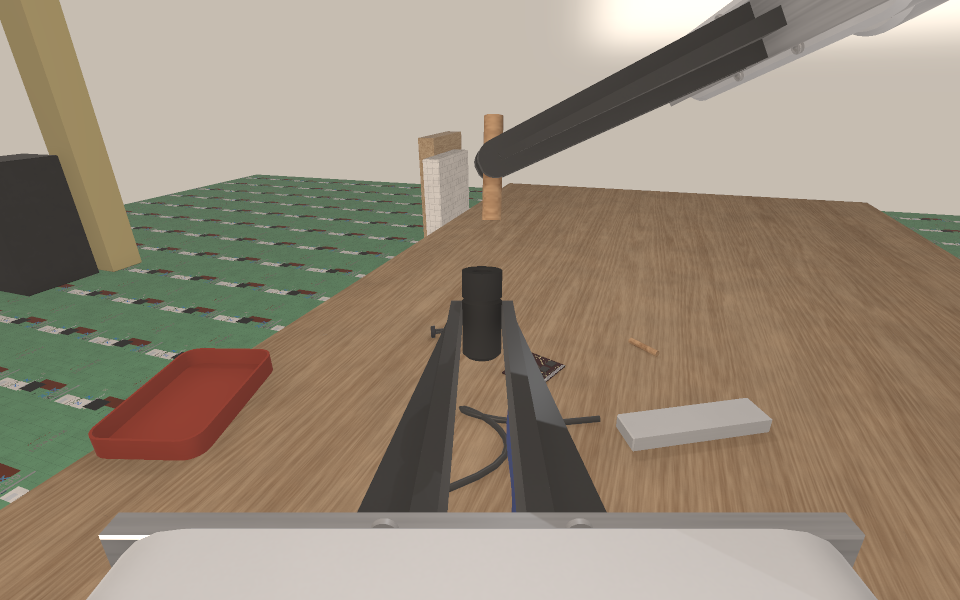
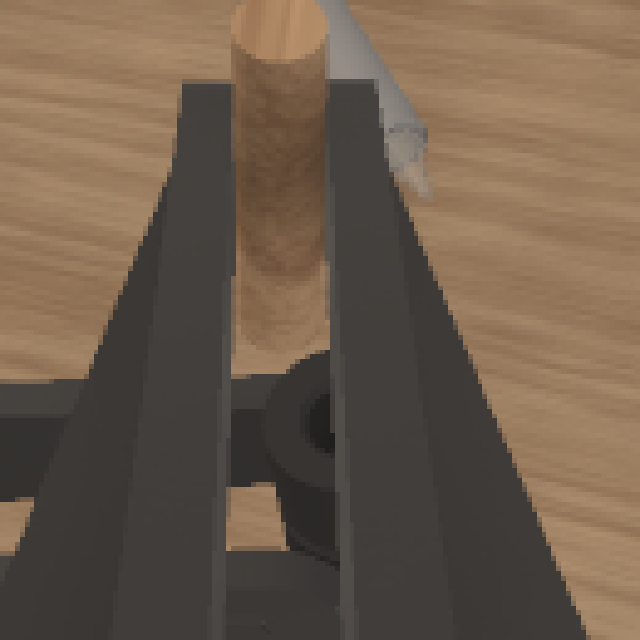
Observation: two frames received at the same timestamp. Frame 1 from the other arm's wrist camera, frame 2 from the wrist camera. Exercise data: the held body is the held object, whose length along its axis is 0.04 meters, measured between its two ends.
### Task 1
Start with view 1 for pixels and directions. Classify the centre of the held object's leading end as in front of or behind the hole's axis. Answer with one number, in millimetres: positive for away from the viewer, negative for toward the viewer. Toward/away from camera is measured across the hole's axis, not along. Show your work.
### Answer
View 1: tip at [491, 220], hole at [482, 270]
View 2: tip at [281, 318], hole at [347, 416]
Let g be the gap along the axis, d the offset away from view 1's camera, and s the offset to the right in view 1
s ≈ 3.7 mm
In view 1 it looks 19.8 mm out along the axis: 0.98 g + 0.2 d = 19.8
In view 2 it looks -4.5 mm across the axis (right is positive): 0.97 d - 0.23 s = -4.5
Solving: g = 21.0 mm, d = -3.8 mm
=> -3.8
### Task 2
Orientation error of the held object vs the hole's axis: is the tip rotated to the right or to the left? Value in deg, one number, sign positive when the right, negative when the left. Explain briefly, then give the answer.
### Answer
Tip at [491, 220]
30 mm back along its center line: [493, 141]
If it were straight, that would be at [492, 140]
The difference has a component of 1.1 px to the right
At about 2.6 px/mm, that's 1.1 / 2.6 = 0.4 mm
Its tail end leans asin(0.4 / 30) = 1° that way, so its tip points to the left
=> -1
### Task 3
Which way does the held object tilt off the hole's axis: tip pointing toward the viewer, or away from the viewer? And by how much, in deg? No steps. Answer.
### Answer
6° toward
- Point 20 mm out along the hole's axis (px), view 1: [482, 221]
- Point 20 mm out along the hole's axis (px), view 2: [327, 292]
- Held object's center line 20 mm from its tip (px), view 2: [280, 181]
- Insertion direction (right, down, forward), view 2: [0.11, 0.70, 0.71]
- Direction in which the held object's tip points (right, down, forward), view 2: [0.00, 0.68, 0.73]
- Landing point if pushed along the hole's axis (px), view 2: [305, 447]
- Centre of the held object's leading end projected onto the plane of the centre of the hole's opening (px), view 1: [491, 271]
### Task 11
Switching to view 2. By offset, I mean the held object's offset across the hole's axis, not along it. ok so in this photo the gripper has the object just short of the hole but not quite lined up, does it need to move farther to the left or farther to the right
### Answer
farther to the right
